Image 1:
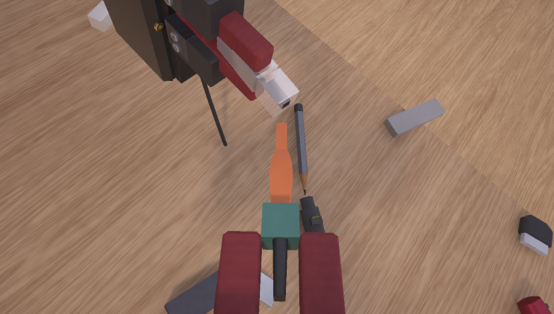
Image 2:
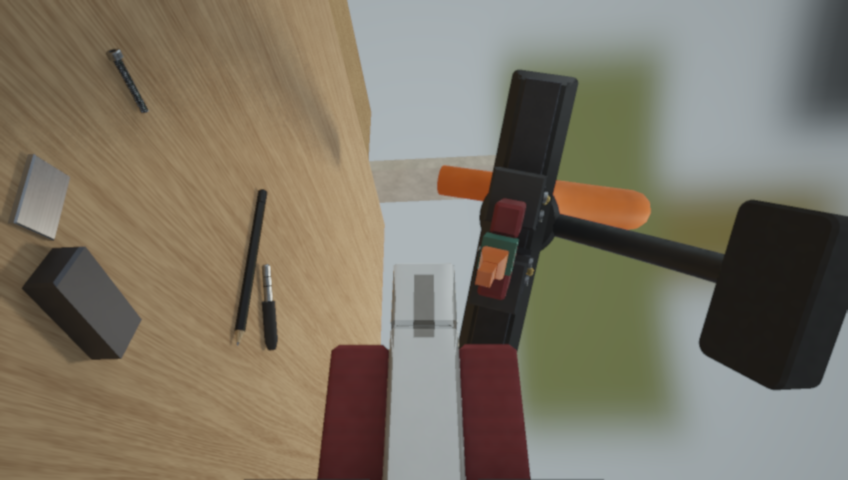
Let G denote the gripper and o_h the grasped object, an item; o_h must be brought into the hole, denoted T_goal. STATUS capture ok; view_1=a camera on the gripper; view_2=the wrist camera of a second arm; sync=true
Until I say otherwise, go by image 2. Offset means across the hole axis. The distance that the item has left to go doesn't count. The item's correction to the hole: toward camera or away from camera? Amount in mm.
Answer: Toward camera, 16 mm.
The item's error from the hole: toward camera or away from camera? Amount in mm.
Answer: Away from camera, 16 mm.
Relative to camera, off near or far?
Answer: Far
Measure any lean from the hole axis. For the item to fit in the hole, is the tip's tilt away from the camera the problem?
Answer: No
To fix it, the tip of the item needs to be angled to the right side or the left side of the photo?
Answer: It needs to be angled to the right side.
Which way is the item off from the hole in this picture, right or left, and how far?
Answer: Right, 14 mm
